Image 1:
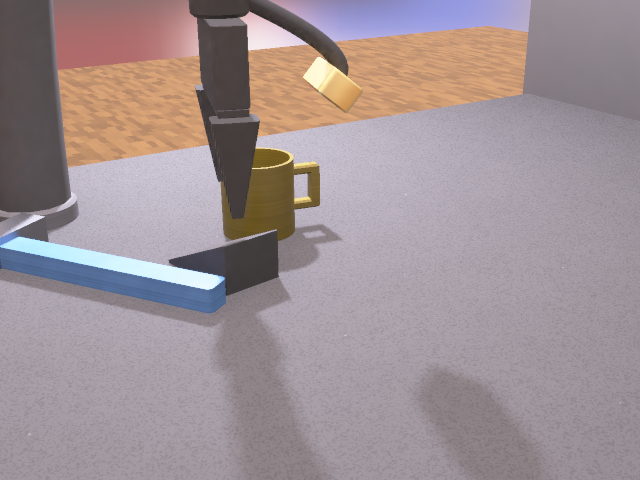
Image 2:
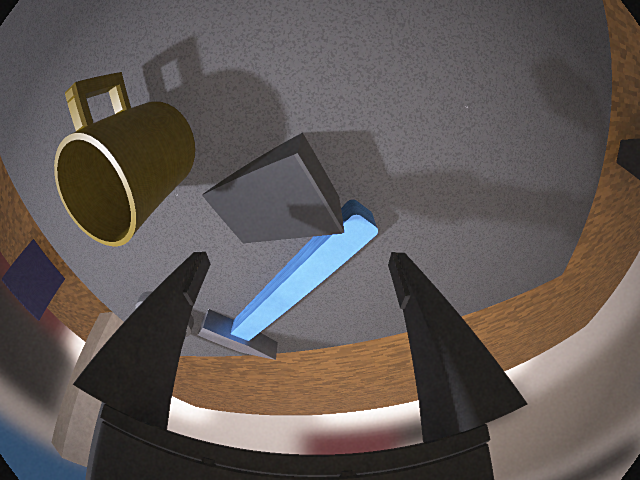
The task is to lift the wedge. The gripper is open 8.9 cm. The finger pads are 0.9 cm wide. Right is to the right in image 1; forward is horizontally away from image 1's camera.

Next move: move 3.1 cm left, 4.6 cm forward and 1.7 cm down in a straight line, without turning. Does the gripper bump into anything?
No
